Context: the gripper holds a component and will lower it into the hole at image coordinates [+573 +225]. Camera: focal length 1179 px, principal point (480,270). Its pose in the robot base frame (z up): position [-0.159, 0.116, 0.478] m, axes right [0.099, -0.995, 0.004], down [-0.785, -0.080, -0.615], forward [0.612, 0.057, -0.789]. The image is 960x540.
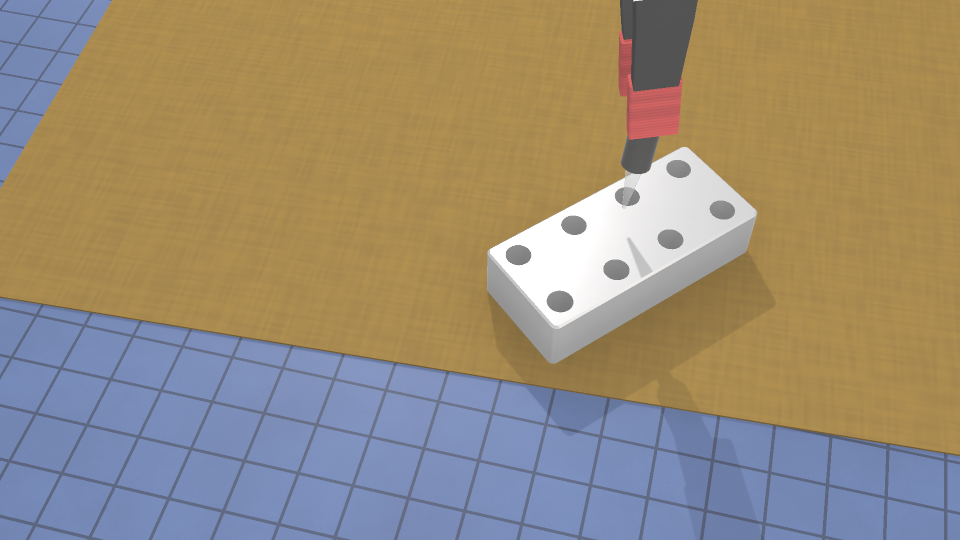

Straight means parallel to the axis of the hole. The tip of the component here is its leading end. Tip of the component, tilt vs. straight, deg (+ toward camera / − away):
7°
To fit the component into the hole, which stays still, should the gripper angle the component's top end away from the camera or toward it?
Angle the top end 7 degrees toward the camera.
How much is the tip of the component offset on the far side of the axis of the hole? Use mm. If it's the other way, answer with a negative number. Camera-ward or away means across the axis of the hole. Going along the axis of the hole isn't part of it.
6.7
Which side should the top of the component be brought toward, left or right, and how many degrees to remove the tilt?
Left, 5°
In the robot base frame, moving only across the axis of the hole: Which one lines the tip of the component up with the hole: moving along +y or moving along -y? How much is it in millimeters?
23.6 mm +y
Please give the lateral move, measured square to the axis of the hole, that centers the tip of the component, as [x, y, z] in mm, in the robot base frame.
[-5.3, 23.6, 0.0]
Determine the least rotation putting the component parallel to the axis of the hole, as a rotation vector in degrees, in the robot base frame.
[-5, -7, 0]
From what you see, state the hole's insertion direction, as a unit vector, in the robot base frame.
[0.00, 0.00, -1.00]
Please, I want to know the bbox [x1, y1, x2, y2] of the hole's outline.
[561, 215, 586, 234]
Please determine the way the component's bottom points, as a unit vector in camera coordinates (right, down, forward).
[-0.11, 0.69, 0.72]
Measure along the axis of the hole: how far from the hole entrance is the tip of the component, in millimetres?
9.8 mm
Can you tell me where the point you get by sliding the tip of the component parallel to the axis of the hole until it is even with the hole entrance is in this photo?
(621,220)
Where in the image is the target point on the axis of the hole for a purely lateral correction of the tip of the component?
(575,212)
